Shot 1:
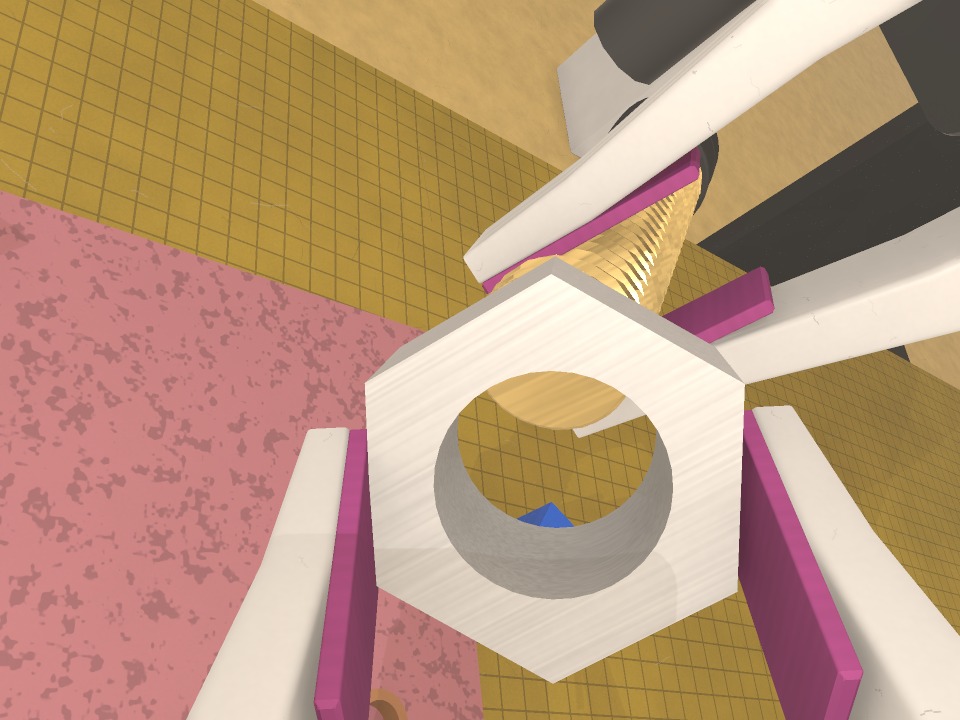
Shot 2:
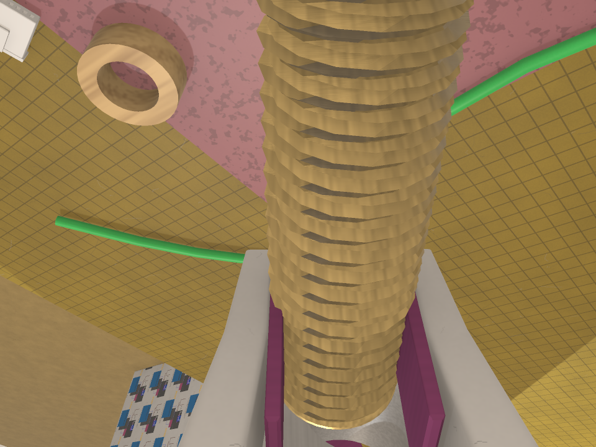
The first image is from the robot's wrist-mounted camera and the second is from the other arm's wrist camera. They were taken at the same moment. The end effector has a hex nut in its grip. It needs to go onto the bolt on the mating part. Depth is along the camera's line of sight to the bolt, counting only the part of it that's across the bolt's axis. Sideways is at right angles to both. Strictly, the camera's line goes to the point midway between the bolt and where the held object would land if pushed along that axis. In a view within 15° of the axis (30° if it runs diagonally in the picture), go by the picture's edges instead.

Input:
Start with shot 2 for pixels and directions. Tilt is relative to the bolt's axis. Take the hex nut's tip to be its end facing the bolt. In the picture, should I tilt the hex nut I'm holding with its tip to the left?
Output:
Yes
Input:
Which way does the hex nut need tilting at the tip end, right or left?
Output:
Left
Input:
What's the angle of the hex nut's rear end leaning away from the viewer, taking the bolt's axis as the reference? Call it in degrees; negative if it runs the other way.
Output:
-18
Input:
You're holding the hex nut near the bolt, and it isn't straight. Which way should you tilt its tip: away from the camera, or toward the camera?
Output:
toward
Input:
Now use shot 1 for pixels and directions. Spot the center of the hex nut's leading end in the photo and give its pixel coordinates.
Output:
x=555, y=434
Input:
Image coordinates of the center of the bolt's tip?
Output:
x=550, y=356
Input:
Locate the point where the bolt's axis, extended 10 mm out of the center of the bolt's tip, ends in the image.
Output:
x=531, y=390
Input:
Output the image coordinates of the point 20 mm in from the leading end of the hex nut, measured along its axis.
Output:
x=552, y=486
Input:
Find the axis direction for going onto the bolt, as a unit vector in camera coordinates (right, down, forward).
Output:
[0.28, -0.42, 0.86]
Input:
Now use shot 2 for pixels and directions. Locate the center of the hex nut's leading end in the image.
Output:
x=362, y=409
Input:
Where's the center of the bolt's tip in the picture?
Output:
x=335, y=375
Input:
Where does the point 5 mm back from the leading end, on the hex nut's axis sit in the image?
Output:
x=358, y=428
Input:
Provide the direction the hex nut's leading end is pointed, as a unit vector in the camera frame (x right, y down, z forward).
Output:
[0.11, -0.91, -0.40]
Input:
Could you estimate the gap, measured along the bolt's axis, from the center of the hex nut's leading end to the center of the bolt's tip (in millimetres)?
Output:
11.7 mm
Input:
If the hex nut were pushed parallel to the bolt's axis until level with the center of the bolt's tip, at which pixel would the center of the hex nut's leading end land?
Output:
x=366, y=376
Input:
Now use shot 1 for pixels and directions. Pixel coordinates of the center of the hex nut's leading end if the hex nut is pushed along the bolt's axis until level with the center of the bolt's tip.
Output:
x=575, y=391
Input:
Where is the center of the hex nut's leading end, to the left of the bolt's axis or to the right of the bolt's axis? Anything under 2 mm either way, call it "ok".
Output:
Right
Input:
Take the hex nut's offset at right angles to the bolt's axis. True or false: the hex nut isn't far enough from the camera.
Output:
False
